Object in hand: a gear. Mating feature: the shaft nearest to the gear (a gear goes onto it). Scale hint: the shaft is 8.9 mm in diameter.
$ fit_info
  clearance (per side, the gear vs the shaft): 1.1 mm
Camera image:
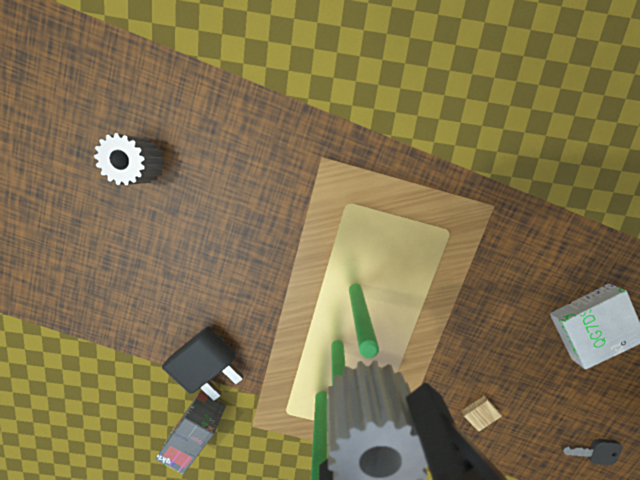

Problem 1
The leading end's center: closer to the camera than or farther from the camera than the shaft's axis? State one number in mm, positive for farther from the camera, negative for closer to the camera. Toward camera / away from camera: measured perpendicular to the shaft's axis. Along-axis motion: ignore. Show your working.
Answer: Leading end at (368, 395), shaft at (369, 351)
Gap along the axis ≈ 31.9 mm
Pushed straight on, it lands at (358, 341)
Its miss has a component of 11.3 px closer to the camera
Scale that way ≈ 2.05 px/mm
Offset = 11.3 / 2.05 = 5.5 mm
Final answer: -5.5

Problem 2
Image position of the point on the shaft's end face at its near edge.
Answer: (368, 345)

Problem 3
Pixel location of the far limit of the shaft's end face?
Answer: (370, 357)

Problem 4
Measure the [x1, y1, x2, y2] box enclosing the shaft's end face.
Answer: [362, 344, 376, 357]

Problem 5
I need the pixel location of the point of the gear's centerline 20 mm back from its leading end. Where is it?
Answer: (378, 452)

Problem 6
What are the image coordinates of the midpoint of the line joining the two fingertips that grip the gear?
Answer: (377, 431)

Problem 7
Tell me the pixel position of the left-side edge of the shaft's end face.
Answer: (362, 352)

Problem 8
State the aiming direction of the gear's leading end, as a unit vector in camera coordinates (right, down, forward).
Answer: [0.00, -0.29, 0.96]

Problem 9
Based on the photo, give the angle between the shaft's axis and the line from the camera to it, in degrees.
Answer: 34°
